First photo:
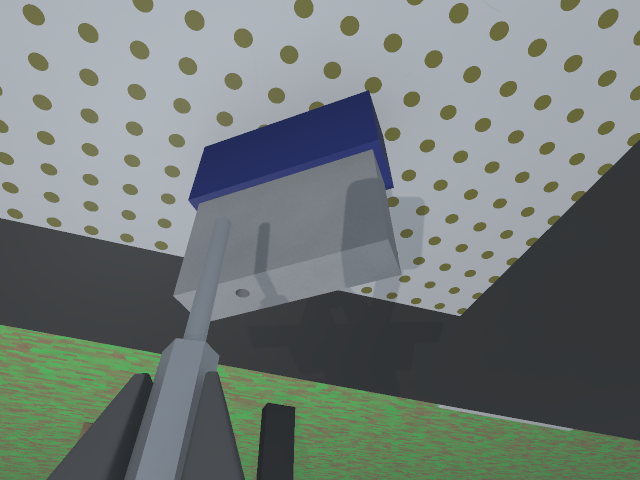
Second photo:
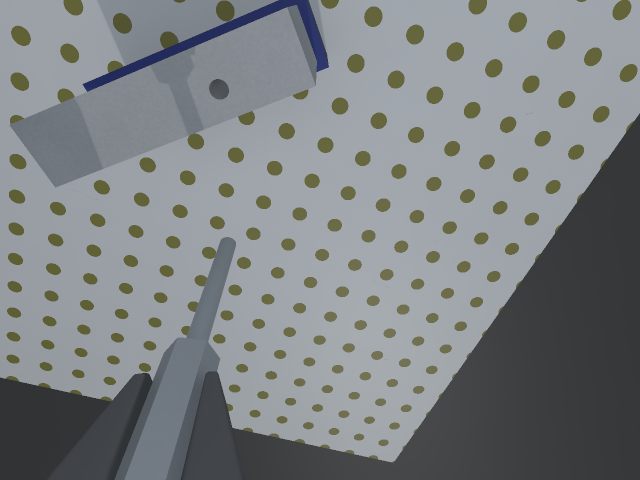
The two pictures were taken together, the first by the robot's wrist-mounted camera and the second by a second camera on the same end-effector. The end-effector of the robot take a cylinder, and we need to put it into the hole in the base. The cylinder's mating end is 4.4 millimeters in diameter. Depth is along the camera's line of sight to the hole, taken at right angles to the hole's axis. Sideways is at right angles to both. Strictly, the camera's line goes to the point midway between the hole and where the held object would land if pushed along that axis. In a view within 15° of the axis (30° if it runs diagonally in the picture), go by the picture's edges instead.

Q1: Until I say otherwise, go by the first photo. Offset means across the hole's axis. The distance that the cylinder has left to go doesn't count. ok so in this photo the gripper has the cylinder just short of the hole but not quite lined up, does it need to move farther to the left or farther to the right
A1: farther to the right
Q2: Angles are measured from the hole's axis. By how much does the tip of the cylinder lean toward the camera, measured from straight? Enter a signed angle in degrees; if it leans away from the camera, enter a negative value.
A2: -4°
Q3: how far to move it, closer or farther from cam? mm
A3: farther, 37.9 mm
